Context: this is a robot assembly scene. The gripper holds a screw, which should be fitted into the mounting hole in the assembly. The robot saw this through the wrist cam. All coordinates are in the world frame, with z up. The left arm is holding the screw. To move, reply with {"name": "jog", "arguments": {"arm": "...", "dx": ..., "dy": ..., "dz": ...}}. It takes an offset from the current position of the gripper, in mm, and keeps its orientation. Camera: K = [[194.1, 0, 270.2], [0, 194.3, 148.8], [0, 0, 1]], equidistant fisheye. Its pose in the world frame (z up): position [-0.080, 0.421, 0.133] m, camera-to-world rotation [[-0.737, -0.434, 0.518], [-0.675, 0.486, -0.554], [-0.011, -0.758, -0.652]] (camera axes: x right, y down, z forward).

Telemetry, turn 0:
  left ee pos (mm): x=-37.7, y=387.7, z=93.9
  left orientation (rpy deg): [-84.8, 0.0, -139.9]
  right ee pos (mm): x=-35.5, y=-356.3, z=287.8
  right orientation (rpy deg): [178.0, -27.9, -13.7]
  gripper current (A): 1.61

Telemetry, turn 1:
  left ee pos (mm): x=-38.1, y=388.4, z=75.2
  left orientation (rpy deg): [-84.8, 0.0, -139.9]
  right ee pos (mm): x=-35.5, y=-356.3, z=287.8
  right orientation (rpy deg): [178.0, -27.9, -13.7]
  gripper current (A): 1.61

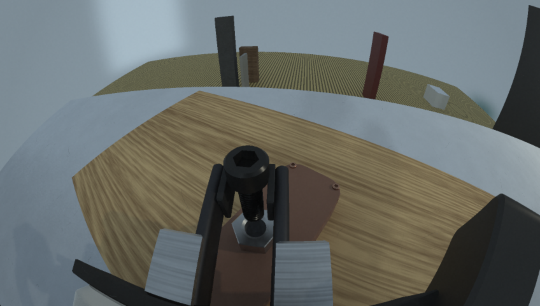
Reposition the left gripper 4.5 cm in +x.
{"name": "jog", "arguments": {"arm": "left", "dx": 45.0, "dy": 0.0, "dz": 0.0}}
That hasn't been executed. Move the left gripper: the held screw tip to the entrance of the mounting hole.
{"name": "jog", "arguments": {"arm": "left", "dx": -2.1, "dy": 2.0, "dz": -7.7}}
